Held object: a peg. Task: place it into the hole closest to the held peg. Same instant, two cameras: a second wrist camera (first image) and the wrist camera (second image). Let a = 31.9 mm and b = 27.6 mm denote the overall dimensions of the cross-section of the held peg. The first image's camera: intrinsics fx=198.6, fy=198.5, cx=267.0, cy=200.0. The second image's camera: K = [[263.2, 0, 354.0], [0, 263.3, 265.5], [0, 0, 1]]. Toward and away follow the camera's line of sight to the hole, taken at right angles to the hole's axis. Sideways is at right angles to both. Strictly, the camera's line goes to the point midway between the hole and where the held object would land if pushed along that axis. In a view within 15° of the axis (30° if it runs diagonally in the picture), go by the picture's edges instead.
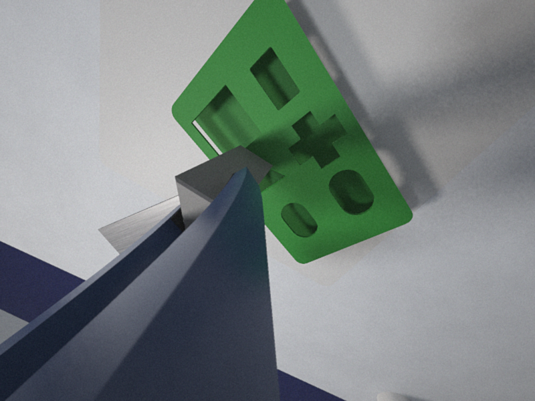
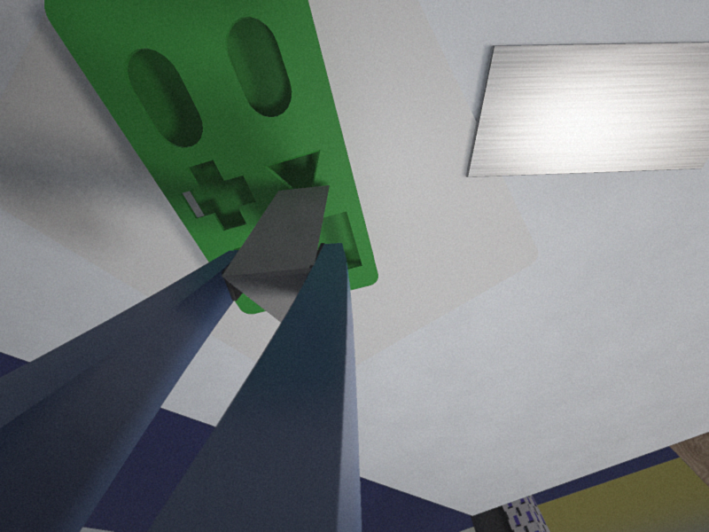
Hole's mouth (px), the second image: (298, 174)
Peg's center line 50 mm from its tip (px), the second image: (293, 239)
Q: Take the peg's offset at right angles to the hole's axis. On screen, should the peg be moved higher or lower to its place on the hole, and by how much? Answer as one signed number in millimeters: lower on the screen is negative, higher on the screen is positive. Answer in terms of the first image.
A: -13 mm
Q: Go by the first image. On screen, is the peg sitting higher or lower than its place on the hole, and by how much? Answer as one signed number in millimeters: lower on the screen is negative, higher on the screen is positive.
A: +13 mm
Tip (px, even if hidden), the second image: (307, 201)
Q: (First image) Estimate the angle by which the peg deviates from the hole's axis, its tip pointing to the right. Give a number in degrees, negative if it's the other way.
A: -1
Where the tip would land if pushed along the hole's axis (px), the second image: (307, 200)
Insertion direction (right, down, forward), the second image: [-0.06, -0.53, 0.85]
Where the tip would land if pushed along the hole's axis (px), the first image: (253, 163)
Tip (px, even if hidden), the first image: (252, 164)
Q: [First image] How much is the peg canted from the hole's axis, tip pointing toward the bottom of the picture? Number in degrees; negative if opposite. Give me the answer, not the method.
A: +3
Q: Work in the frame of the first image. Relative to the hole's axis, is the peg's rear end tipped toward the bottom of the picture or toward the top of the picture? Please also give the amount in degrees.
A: Up, 3°
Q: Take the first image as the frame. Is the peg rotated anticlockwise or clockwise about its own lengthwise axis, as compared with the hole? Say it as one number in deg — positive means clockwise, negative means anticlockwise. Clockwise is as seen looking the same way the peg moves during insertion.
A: +9
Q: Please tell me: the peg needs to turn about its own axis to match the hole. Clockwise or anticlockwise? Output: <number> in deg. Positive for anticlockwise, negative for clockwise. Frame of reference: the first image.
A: +9
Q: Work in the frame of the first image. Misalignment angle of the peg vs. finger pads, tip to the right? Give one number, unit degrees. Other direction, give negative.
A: +5
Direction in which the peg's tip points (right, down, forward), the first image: [0.21, -0.40, 0.89]
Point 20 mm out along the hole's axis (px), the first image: (259, 186)
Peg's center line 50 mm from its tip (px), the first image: (230, 182)
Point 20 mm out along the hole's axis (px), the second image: (293, 183)
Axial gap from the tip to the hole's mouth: 3 mm
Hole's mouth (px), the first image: (264, 177)
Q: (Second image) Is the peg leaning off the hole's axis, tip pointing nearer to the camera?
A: Yes
